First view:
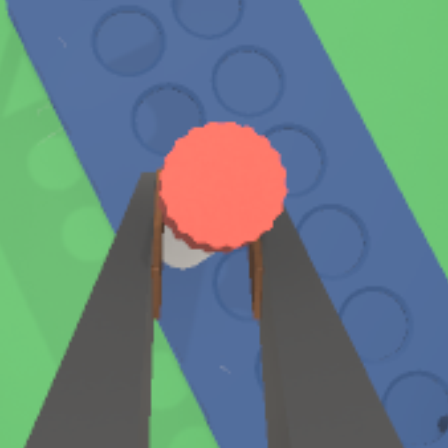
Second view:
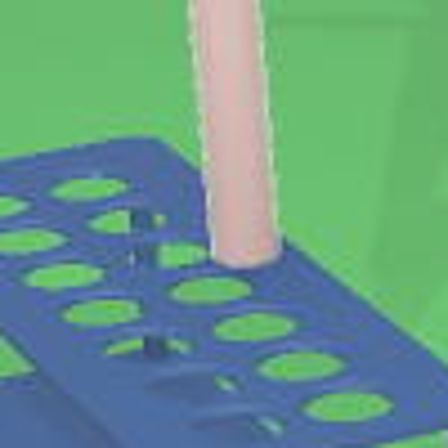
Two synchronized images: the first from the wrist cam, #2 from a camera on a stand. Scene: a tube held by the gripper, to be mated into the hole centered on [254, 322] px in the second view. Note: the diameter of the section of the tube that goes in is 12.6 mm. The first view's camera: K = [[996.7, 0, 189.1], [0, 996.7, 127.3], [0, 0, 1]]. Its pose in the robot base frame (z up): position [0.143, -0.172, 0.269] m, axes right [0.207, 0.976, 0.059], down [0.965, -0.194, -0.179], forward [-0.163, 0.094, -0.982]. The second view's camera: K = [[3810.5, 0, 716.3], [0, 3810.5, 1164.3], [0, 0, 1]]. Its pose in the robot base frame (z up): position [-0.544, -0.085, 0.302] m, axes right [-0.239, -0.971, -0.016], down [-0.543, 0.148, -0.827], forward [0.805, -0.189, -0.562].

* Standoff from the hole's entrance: 1.6 mm
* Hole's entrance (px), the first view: (168, 119)
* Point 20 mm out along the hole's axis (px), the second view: (244, 213)
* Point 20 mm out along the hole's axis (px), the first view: (172, 101)
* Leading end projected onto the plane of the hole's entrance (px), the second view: (247, 266)
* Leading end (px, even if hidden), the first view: (182, 239)
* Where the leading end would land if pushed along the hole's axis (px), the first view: (181, 240)
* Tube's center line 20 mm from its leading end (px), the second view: (237, 151)
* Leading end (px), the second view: (246, 257)

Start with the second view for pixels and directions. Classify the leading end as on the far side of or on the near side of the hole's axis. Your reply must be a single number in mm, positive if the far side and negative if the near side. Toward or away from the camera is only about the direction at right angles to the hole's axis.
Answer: 27.6

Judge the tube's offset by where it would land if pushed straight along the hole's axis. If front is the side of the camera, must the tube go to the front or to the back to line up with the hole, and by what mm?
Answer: To the front, 27.6 mm.
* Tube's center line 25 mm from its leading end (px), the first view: (188, 231)
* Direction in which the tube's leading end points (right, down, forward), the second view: [0.02, 0.83, 0.56]
